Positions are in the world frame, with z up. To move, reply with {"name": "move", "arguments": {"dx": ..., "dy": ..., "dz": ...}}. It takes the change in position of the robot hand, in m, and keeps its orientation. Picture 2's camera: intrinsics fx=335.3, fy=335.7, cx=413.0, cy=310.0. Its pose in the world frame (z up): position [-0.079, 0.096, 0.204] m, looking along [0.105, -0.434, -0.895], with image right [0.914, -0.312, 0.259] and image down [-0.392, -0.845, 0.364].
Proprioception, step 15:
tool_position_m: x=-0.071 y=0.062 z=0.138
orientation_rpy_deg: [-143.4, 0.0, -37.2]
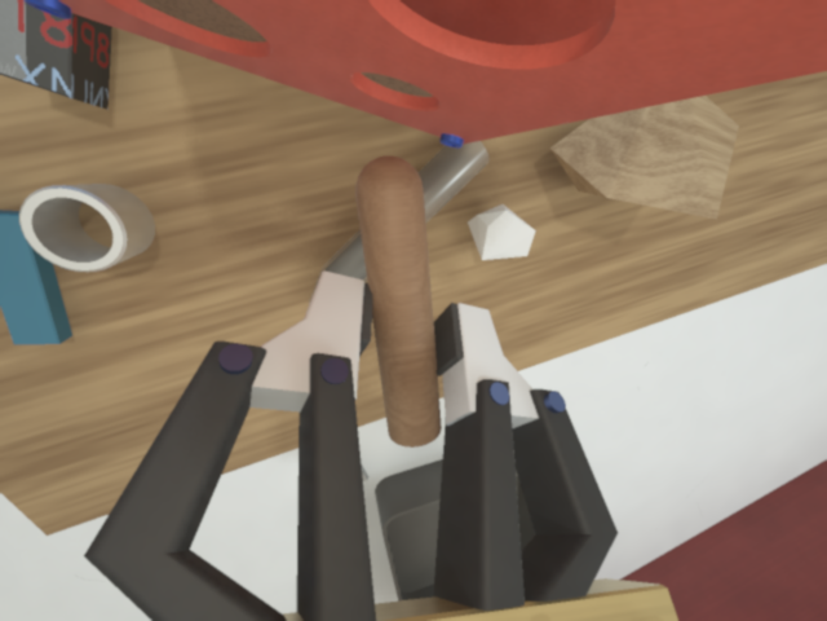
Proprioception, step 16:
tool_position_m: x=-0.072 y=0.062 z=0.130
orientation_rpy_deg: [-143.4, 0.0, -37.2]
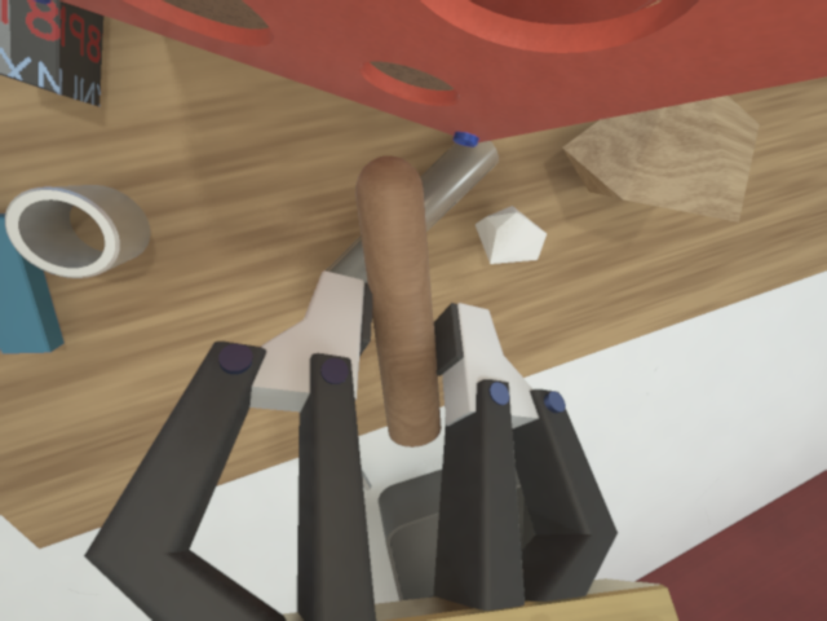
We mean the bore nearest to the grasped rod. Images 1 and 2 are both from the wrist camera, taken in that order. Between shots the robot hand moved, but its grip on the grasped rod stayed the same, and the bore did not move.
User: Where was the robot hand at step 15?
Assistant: x=-0.071 y=0.062 z=0.138

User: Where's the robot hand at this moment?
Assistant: x=-0.072 y=0.062 z=0.130

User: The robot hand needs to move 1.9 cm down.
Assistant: {"name": "move", "arguments": {"dx": 0.000, "dy": 0.000, "dz": -0.019}}
